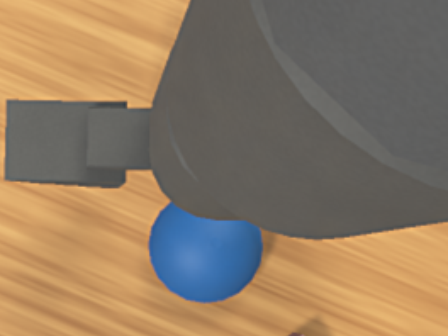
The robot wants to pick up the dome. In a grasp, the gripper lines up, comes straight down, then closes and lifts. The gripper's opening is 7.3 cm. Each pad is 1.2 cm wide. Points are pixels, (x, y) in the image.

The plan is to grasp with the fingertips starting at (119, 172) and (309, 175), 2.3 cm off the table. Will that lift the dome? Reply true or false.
false
